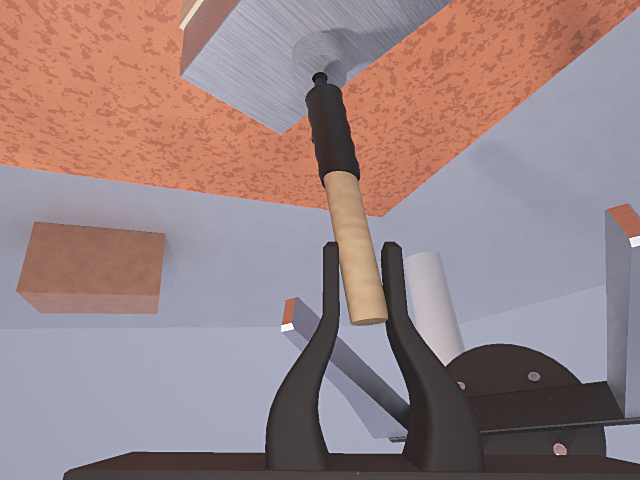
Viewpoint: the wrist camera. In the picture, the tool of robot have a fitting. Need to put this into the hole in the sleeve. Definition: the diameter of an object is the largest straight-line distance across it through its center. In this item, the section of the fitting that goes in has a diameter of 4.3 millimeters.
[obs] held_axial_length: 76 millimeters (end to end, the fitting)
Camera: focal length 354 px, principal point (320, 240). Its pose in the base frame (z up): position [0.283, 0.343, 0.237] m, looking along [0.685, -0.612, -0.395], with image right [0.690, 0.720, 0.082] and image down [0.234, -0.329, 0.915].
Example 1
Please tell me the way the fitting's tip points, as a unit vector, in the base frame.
[-0.05, -0.05, -1.00]
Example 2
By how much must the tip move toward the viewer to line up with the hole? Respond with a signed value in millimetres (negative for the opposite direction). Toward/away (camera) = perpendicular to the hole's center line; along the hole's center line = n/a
0
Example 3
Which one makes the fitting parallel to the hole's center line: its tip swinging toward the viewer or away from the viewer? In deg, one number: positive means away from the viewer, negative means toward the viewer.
1
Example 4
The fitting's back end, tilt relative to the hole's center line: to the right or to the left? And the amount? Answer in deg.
4° right
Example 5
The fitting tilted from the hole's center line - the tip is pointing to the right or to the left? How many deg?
4° left
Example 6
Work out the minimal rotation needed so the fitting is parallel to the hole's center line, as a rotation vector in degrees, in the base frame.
[3, -3, 0]
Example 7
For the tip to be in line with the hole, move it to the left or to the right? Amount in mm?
0 mm
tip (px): (320, 81)
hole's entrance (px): (319, 78)
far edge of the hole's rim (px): (320, 84)
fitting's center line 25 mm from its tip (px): (333, 144)
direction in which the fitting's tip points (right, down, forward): [-0.15, -0.91, 0.39]
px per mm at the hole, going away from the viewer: 2.5
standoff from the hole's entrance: 1 mm
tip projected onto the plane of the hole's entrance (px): (319, 77)
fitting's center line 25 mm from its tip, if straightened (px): (327, 145)
